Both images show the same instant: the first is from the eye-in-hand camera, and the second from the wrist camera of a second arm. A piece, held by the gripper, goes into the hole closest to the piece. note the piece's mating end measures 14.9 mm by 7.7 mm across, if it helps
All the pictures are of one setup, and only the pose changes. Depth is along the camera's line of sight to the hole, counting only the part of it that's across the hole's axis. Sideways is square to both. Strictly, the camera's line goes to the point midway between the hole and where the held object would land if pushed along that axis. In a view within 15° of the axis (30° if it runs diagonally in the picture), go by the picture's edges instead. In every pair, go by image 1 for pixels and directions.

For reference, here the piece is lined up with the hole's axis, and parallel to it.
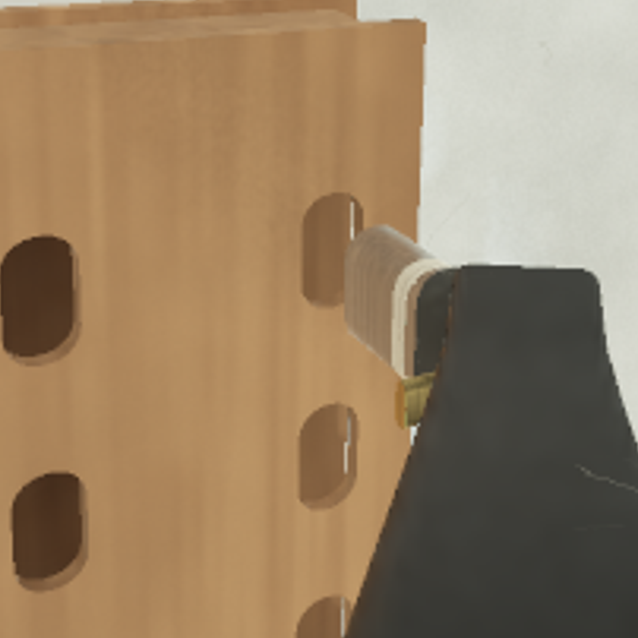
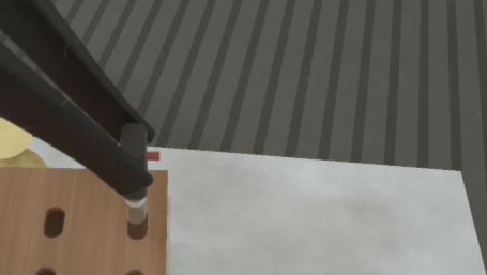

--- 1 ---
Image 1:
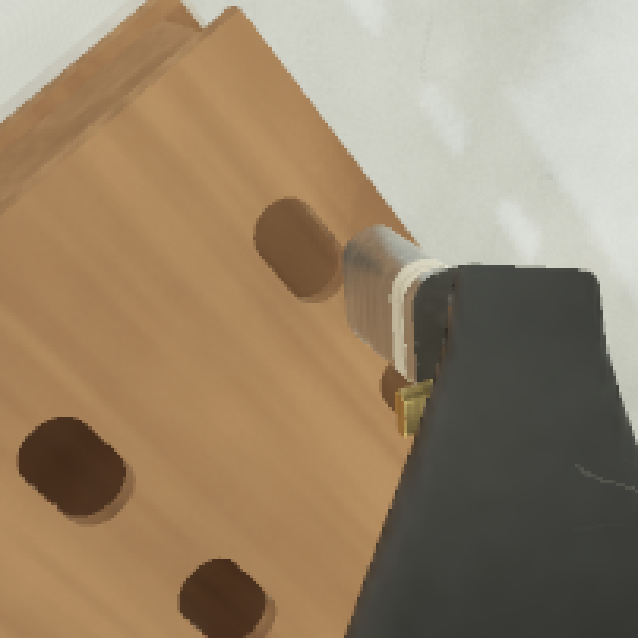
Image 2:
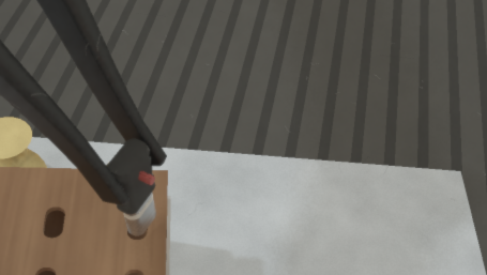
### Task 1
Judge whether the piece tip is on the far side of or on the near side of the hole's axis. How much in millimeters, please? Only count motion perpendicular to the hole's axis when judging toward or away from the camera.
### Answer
Far side, 5.1 mm
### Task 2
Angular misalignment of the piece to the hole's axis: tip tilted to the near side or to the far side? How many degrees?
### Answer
Far side, 1°
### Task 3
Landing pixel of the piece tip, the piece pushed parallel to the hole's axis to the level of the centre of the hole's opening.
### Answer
(335, 262)

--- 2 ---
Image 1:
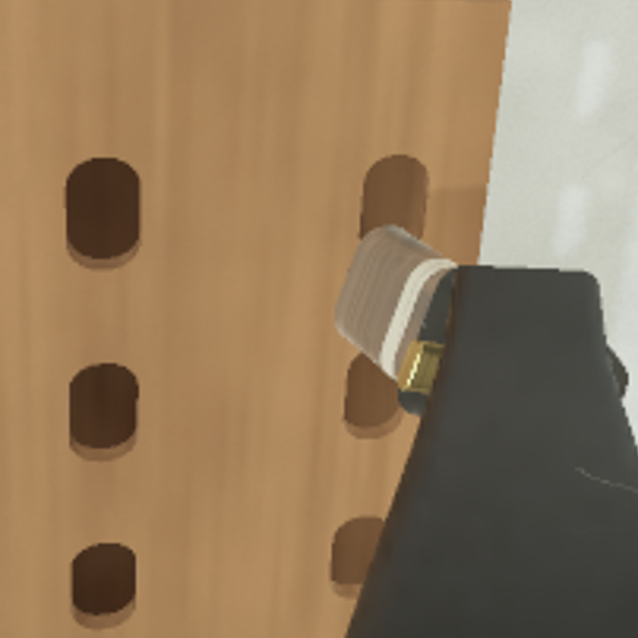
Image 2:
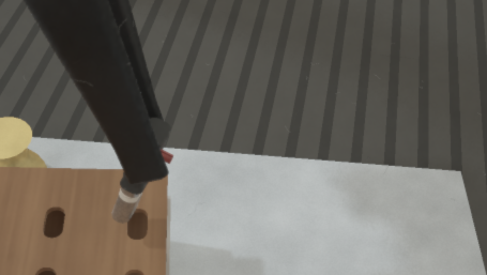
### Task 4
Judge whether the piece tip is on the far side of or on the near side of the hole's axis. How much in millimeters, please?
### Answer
Far side, 0.7 mm
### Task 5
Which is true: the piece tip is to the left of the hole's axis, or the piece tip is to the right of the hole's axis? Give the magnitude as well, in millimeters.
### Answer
Left, 5.6 mm
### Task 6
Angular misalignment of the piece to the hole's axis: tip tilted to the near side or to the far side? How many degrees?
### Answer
Far side, 3°
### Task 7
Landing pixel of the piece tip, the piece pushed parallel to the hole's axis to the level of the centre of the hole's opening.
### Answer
(354, 226)

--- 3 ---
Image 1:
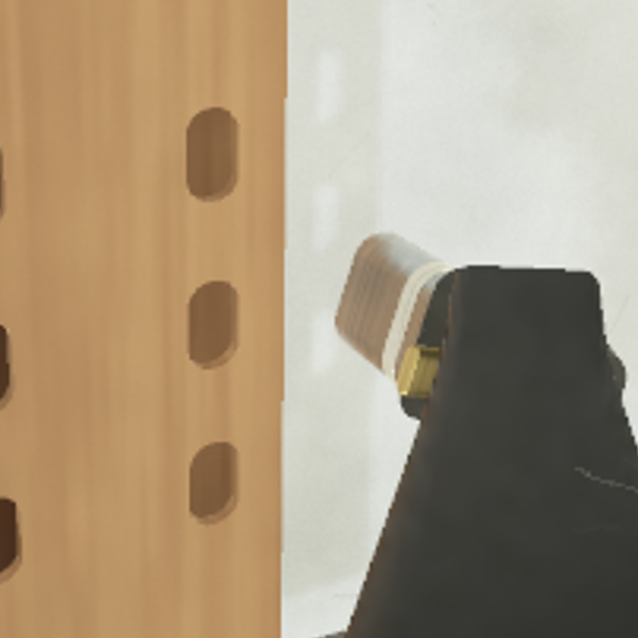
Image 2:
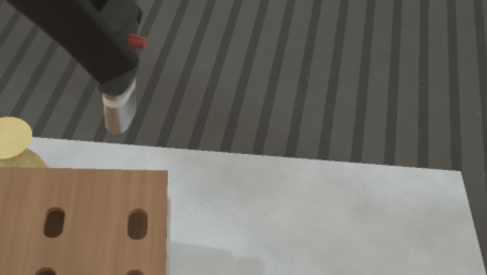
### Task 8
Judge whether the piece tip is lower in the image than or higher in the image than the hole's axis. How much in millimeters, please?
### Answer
Higher, 2.4 mm
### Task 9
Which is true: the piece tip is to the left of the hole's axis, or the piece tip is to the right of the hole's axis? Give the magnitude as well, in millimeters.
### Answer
Left, 3.7 mm
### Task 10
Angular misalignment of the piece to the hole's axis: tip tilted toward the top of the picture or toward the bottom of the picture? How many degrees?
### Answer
Down, 1°
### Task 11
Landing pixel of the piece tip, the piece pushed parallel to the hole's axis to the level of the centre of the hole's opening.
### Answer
(188, 145)

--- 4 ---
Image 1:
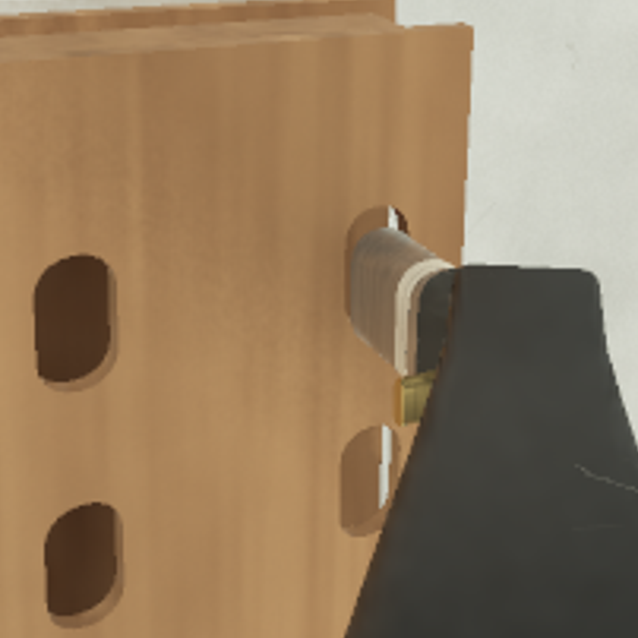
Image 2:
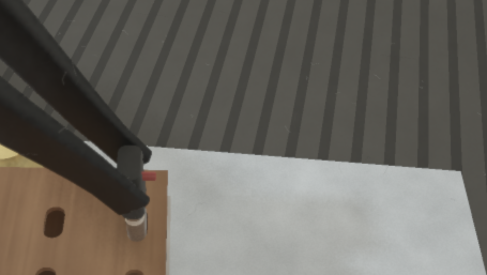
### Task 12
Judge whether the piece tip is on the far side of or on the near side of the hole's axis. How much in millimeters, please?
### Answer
Far side, 1.4 mm
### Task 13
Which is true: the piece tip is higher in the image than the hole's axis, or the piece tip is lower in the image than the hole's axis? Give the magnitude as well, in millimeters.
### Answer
Lower, 1.4 mm
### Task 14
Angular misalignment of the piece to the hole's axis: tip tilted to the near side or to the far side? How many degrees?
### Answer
Far side, 2°
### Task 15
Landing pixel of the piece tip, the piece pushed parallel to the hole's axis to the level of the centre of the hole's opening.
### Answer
(376, 281)
